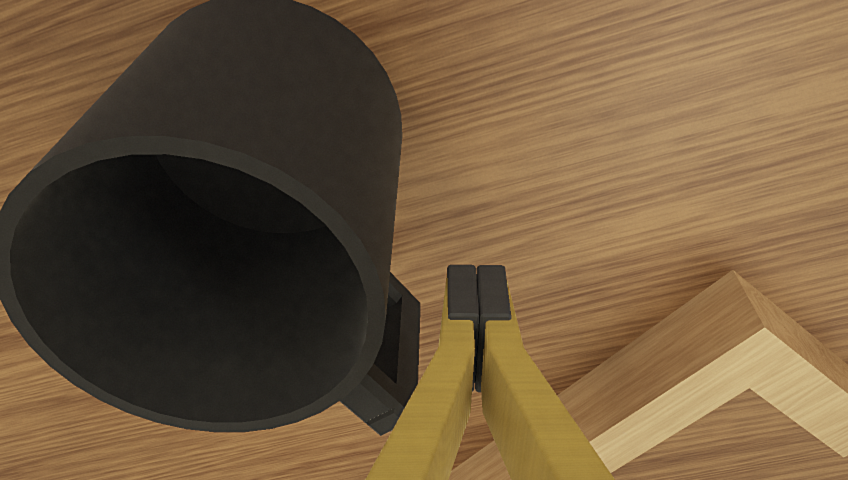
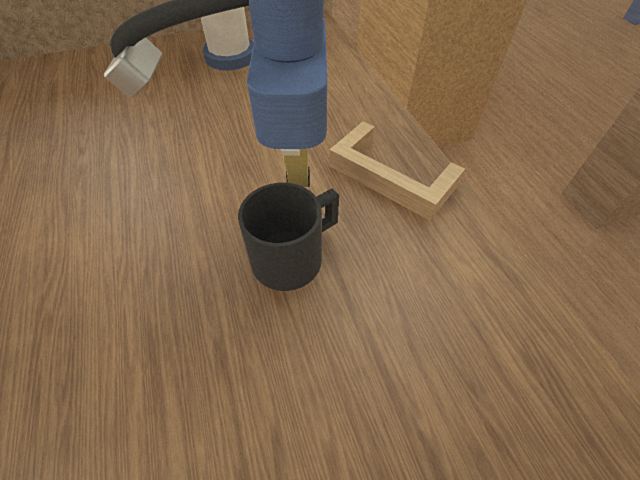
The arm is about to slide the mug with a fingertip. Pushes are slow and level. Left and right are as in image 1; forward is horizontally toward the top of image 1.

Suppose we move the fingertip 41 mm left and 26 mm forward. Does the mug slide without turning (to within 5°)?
No

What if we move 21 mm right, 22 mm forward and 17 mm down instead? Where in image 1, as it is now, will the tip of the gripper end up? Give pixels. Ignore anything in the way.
(564, 187)
